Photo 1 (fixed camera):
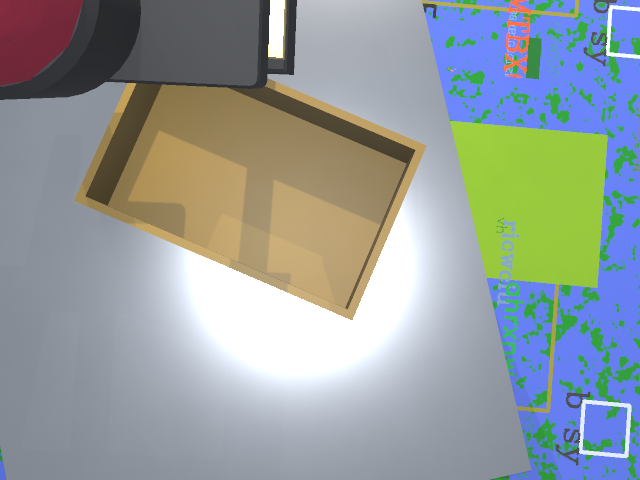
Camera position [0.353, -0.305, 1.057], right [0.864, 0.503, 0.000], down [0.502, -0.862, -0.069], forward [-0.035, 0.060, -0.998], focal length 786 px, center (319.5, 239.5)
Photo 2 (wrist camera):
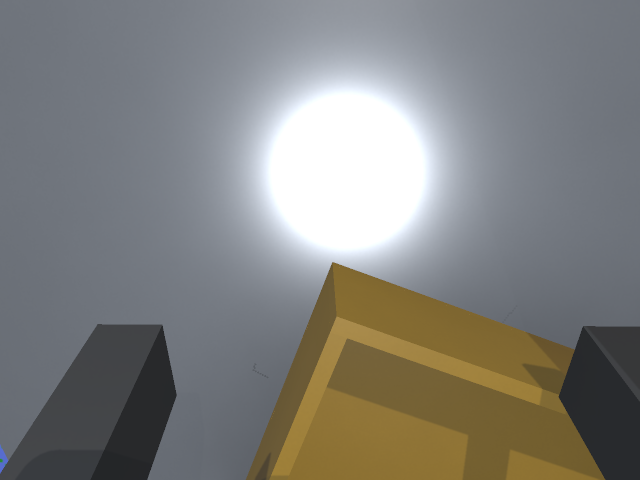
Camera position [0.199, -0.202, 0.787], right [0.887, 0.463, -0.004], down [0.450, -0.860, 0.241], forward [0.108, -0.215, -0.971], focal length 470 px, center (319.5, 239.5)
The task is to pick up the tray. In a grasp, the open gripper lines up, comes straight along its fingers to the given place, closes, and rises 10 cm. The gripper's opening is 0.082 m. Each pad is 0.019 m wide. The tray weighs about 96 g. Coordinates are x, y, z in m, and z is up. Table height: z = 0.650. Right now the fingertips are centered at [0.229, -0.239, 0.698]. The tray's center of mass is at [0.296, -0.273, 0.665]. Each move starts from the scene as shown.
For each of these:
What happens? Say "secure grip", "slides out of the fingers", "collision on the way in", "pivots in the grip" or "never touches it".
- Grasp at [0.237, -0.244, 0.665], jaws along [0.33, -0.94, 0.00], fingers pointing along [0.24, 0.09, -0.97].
secure grip
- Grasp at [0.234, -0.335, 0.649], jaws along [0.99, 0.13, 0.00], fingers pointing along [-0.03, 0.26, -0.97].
collision on the way in
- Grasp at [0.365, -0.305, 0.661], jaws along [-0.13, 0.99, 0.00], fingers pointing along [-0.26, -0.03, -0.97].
collision on the way in
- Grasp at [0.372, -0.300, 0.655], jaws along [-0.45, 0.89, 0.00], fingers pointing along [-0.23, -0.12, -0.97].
collision on the way in
